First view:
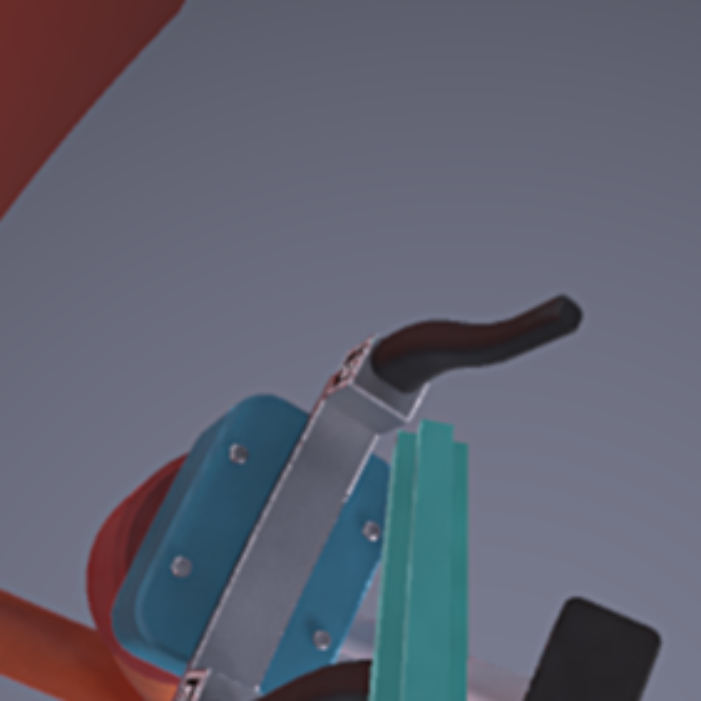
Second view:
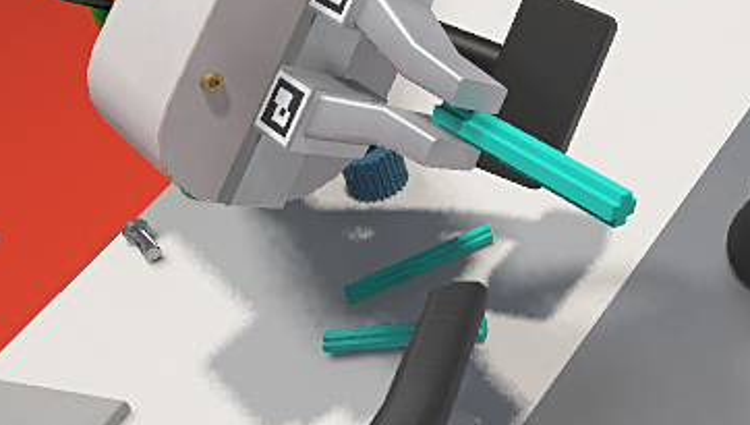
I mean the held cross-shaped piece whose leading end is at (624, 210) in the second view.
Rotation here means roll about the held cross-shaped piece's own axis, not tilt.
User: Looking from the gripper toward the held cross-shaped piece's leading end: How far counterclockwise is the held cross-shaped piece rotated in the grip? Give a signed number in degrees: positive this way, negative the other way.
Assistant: -15

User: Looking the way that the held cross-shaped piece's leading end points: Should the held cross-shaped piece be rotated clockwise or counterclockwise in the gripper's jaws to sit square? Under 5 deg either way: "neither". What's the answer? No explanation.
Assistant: counterclockwise

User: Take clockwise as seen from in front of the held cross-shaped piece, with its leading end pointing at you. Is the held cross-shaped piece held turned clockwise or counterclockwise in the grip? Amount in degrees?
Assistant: 15 deg counterclockwise

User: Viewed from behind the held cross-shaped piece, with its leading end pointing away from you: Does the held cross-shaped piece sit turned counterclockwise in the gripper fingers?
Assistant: no
